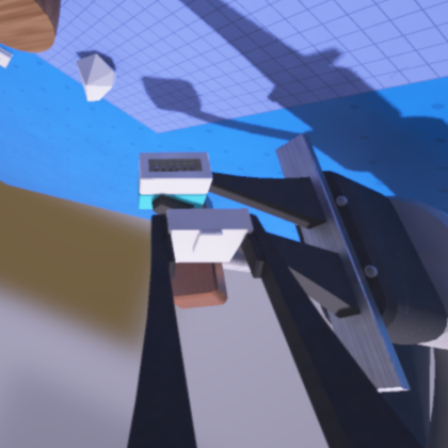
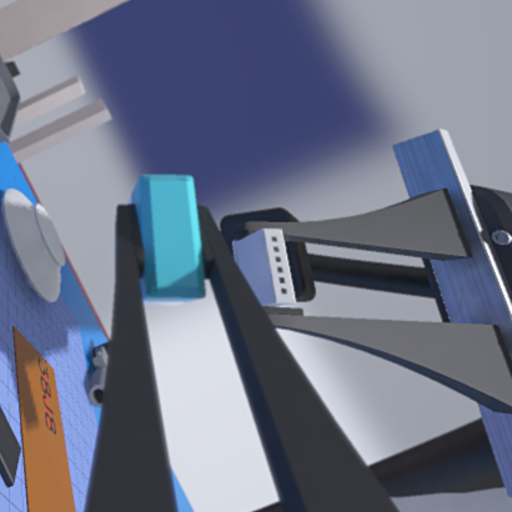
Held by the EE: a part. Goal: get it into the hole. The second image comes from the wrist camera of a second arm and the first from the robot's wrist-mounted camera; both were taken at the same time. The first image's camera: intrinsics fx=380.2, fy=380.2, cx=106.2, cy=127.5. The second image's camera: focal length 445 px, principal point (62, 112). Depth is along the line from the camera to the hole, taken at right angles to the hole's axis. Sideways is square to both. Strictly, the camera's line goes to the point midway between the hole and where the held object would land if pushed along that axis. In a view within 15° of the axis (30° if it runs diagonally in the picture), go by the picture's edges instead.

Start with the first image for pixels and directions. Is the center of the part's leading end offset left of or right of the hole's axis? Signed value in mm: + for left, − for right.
-13.0

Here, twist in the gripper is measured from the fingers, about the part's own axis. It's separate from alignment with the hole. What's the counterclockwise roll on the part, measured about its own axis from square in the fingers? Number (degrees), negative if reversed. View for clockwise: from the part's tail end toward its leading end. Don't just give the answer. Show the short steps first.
Across its leading end, its midline runs from (163, 253) to (227, 253)
Square in the fingers, that would run from (163, 253) to (227, 253)
So it's rolled about 0°
Answer: 0

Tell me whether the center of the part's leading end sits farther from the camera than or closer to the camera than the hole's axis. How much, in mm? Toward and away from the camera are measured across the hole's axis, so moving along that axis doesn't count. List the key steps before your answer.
The first image: leading end at (195, 253), hole at (175, 164)
The second image: leading end at (279, 264), hole at (151, 251)
Let g be the gap along the axis, d the offset away from the first image's camera, and s the offset to the right in the first image
s ≈ 13.0 mm
In the first image it looks -23.6 mm out along the axis: 0.56 g + 0.83 d - 0.07 s = -23.6
In the second image it looks -21.6 mm out along the axis: 0.24 g + 0.9 d + 0.35 s = -21.6
Solving: g = 4.2 mm, d = -30.2 mm
Answer: Closer, 30.2 mm
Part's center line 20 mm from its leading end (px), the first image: (207, 223)
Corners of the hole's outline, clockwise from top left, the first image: (148, 158), (200, 158), (202, 171), (149, 171)
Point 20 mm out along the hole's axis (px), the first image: (181, 129)
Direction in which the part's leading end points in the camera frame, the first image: [0.03, 0.62, 0.78]
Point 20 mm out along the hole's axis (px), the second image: (139, 262)
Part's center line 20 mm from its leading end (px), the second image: (249, 274)
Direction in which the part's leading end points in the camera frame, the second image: [0.00, -0.45, -0.90]
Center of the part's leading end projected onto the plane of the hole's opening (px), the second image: (286, 262)
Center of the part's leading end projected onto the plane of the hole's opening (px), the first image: (193, 258)

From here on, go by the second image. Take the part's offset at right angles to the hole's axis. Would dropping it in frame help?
No

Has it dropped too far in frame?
Yes

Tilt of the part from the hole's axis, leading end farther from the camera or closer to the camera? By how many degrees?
0°
